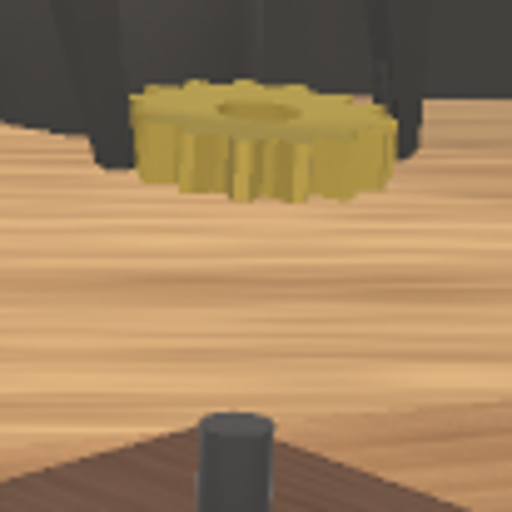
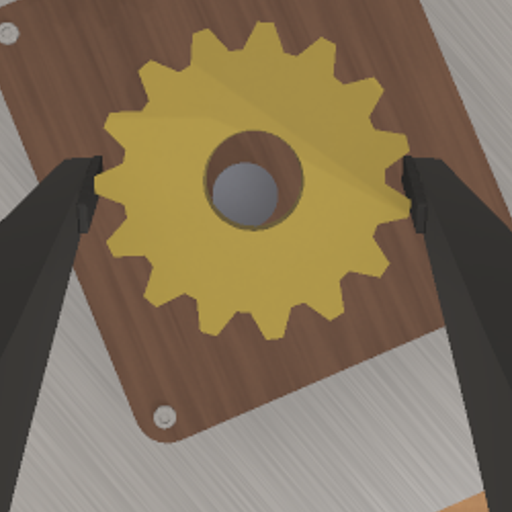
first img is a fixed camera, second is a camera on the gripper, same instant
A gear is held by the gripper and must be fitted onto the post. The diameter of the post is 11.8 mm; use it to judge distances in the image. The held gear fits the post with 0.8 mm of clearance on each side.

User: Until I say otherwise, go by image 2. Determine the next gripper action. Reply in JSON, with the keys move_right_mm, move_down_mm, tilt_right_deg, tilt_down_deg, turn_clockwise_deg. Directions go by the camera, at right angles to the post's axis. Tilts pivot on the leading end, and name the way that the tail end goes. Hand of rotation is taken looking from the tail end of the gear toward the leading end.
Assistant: {"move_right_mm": 0.0, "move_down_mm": 3.6, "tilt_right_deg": 2, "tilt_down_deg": -1, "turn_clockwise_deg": 0}
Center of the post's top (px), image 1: (237, 423)
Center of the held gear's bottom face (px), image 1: (254, 169)
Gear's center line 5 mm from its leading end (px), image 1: (257, 137)
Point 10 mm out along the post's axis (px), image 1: (239, 362)
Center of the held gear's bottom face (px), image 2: (253, 178)
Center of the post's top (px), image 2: (245, 195)
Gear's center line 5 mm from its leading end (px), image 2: (253, 179)
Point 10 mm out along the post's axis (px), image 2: (246, 197)
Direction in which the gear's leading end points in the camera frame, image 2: [0.00, 0.03, 1.00]
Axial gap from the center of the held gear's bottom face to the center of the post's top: 42.0 mm
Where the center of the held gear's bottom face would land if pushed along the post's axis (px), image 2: (245, 175)
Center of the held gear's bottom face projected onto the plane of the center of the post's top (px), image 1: (245, 430)

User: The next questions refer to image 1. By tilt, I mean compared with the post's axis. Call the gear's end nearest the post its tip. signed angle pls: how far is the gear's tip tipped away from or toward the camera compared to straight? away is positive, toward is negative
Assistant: -2°

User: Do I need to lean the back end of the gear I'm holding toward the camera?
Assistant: Yes.
